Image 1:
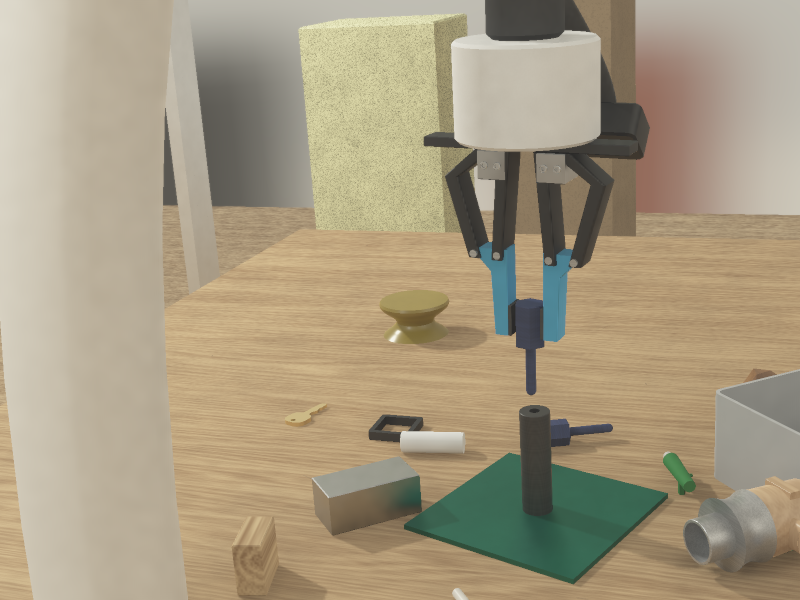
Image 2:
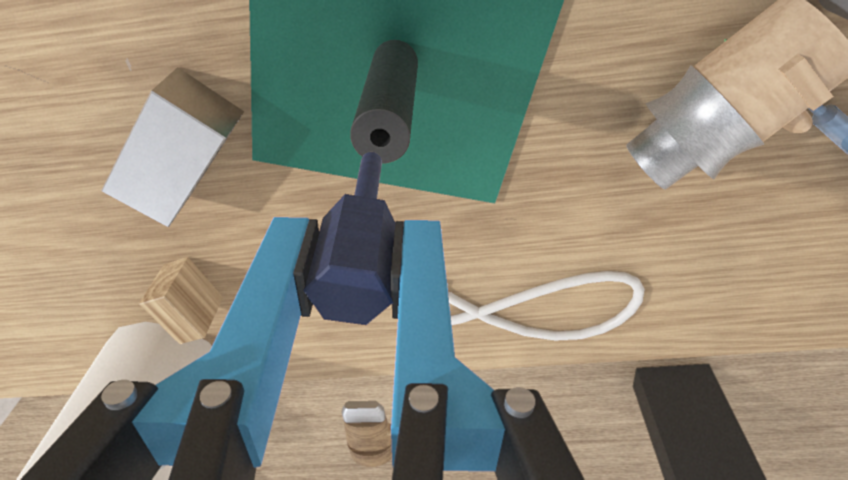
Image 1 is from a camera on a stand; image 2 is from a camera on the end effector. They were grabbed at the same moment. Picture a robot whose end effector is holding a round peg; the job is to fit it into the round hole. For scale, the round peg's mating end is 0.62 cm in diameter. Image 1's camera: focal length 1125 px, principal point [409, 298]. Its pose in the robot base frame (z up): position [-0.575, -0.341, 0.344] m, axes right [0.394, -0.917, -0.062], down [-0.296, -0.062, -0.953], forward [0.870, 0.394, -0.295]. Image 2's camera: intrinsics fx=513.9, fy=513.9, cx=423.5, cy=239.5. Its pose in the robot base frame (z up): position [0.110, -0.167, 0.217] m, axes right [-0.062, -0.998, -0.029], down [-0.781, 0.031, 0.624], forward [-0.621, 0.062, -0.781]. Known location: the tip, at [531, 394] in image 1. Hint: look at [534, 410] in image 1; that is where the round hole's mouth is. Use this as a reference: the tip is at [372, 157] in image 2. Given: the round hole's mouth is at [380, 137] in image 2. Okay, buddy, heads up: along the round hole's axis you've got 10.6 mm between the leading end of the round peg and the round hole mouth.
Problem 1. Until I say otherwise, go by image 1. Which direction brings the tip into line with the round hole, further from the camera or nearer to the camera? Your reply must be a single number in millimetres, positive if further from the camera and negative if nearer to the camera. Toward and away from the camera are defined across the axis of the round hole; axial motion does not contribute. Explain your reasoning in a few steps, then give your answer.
Image 1: tip at [531, 394], round hole at [534, 410]
Image 2: tip at [372, 157], round hole at [380, 137]
Let g be the gap along the axis, d the offset away from image 1's camera, and s the offset to the right in image 1
s ≈ -1.6 mm
In image 1 it looks 9.6 mm out along the axis: 0.92 g + 0.39 d = 9.6
In image 2 it looks 6.1 mm out along the axis: 0.47 g - 0.72 d - 0.51 s = 6.1
Solving: g = 10.6 mm, d = -0.4 mm
Final answer: 0.4
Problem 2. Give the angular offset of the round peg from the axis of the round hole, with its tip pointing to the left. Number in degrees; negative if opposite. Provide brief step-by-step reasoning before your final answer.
Tip at [531, 394]
50 mm back along its center line: [530, 317]
If it were straight, that would be at [528, 317]
The difference has a component of 1.3 px to the right
At about 1.69 px/mm, that's 1.3 / 1.69 = 0.8 mm
Its rear end leans asin(0.8 / 50) = 1° that way, so its tip points to the left
Final answer: 1
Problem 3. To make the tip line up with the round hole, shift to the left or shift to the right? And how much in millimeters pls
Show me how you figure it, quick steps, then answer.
Tip at [531, 394], round hole at [534, 410]
Gap along the axis ≈ 10.6 mm
Pushed straight in, it lands at [531, 410]
Its miss has a component of 2.6 px to the left
Scale that way ≈ 1.64 px/mm
Offset = 2.6 / 1.64 = 1.6 mm
Final answer: right, 1.6 mm
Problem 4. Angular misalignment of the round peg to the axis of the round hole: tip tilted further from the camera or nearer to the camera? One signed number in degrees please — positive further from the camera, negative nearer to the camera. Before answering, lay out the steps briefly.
Tip at [531, 394]
50 mm back along its center line: [530, 317]
If it were straight, that would be at [528, 317]
The difference has a component of 0.5 px nearer to the camera
At about 0.53 px/mm, that's 0.5 / 0.53 = 0.9 mm
Its rear end leans asin(0.9 / 50) = 1° that way, so its tip points further from the camera
Final answer: 1
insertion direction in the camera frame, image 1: [0.06, 0.95, 0.30]
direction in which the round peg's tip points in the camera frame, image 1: [0.05, 0.95, 0.31]
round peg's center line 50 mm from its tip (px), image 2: [353, 269]
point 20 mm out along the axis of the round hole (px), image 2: [373, 170]
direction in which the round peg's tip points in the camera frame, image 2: [0.01, -0.63, 0.77]
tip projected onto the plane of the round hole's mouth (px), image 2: [376, 140]
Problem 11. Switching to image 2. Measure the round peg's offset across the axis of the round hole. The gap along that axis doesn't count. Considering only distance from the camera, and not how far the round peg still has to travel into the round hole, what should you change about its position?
Move it closer to the camera
